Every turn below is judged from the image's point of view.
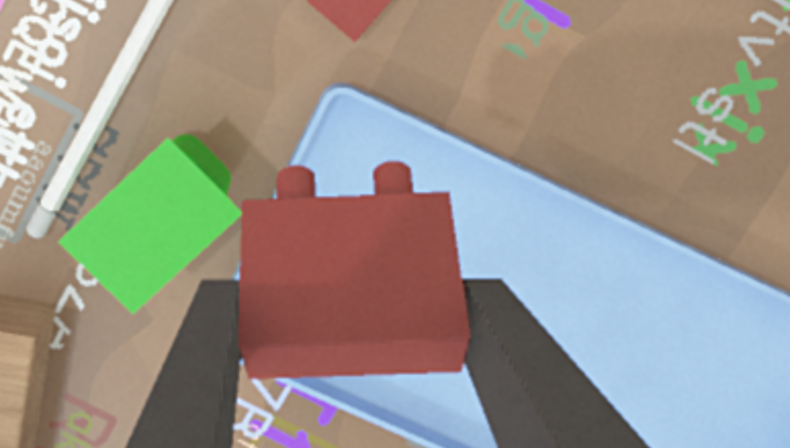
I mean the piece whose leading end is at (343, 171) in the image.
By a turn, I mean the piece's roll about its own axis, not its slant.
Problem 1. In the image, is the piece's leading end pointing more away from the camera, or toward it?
Away
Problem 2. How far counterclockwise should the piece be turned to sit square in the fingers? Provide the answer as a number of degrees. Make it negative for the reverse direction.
-4
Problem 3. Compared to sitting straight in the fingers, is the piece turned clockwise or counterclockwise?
Counterclockwise
